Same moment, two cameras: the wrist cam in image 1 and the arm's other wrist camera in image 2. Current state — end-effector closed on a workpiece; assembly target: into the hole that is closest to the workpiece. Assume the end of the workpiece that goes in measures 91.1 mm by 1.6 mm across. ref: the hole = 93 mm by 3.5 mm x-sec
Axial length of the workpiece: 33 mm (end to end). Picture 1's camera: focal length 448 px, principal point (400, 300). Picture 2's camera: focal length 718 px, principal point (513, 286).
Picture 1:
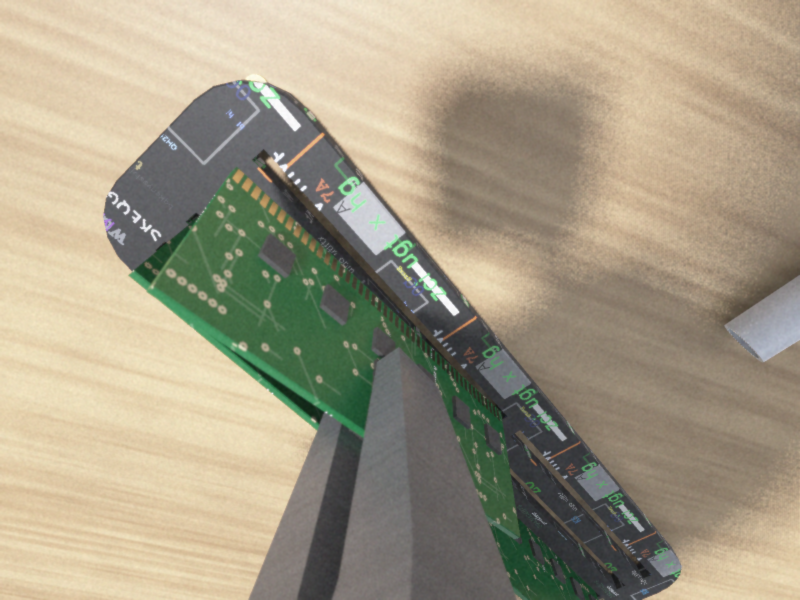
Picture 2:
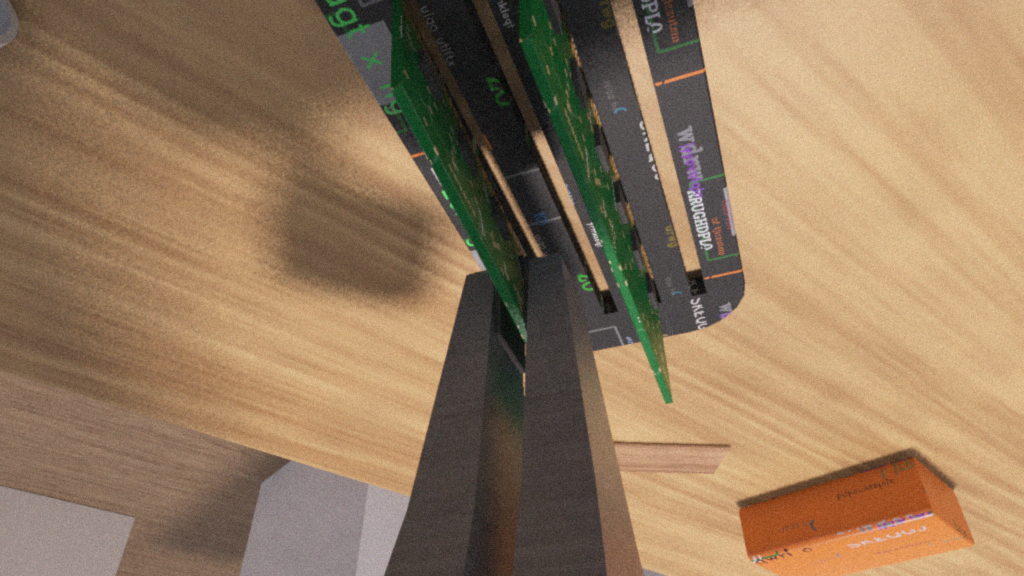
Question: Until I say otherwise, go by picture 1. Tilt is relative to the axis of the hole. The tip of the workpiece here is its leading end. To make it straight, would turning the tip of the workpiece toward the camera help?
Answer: No

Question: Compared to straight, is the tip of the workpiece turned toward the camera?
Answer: Yes

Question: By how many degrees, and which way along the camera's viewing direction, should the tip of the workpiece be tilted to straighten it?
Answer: 13.2° away from the camera

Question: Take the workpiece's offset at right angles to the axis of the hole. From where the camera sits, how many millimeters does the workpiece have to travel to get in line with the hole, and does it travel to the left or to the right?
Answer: 1.1 mm, to the right

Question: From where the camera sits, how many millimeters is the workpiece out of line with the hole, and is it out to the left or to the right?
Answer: 1.1 mm, to the left

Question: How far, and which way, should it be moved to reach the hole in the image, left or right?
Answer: 1.1 mm right

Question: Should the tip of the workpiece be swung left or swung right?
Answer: It should be swung left.

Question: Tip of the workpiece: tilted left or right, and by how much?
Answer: Right by 3.7°

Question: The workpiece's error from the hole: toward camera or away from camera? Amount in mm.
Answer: Toward camera, 1.5 mm.
